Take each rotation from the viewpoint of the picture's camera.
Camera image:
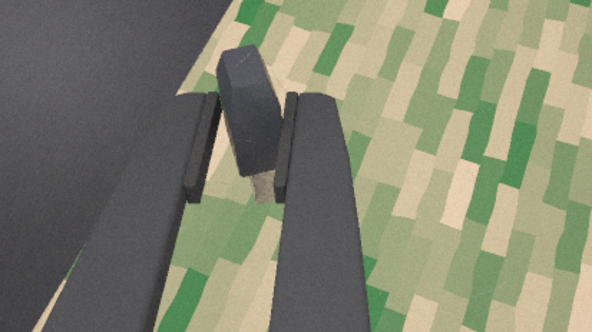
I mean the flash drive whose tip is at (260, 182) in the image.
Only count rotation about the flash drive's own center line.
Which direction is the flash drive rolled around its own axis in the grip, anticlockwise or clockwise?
anticlockwise
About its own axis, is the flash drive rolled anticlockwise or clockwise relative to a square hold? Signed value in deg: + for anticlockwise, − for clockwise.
19.7
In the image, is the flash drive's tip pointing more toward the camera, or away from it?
away
